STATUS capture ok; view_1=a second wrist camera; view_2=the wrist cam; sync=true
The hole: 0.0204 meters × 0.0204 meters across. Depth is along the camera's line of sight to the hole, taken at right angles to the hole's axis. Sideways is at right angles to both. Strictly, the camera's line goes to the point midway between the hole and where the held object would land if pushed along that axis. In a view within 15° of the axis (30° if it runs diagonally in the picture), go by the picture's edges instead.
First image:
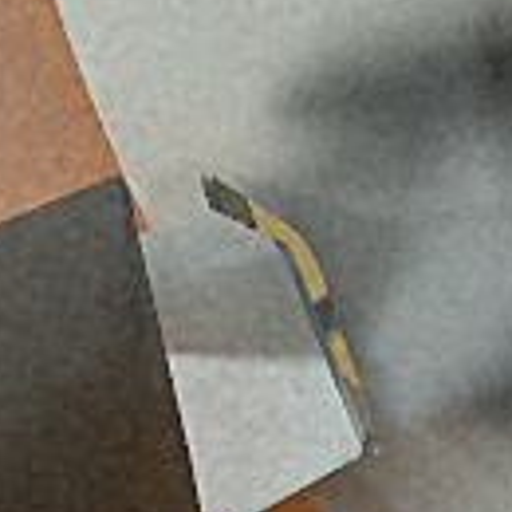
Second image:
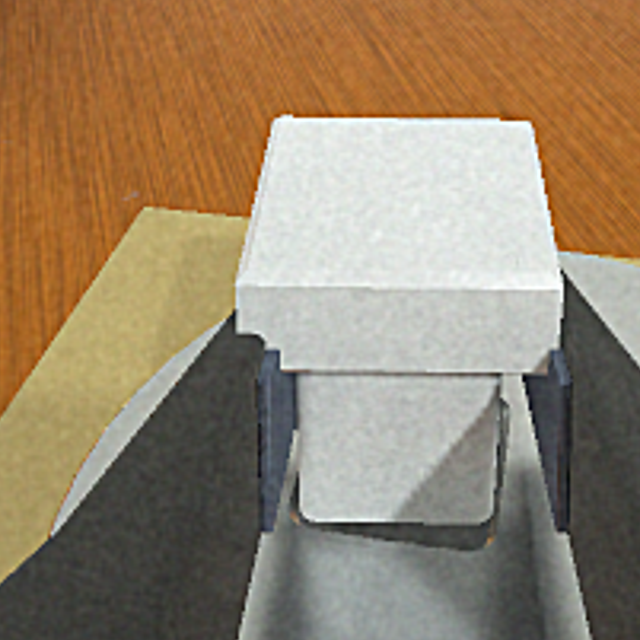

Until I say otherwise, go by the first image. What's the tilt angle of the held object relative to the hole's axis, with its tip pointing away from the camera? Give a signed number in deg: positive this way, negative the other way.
0

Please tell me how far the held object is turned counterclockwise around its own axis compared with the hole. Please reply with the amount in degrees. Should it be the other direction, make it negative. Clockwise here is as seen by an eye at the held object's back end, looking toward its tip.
10

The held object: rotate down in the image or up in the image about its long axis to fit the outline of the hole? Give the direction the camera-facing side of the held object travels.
down
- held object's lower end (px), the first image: (284, 316)
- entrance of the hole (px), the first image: (284, 305)
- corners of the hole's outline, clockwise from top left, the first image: (199, 172), (307, 245), (379, 454), (266, 353)
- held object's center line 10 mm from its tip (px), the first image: (184, 369)
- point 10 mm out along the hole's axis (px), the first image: (186, 360)
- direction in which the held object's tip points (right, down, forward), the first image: [0.88, -0.40, 0.25]
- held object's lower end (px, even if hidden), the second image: (397, 454)
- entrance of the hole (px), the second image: (405, 456)
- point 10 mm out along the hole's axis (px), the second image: (404, 388)
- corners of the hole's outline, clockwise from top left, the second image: (337, 378), (506, 400), (486, 549), (291, 519)
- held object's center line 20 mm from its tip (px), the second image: (399, 311)
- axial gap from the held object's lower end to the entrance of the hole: 0.4 mm
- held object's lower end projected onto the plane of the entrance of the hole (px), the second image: (397, 456)
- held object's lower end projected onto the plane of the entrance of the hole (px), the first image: (289, 314)
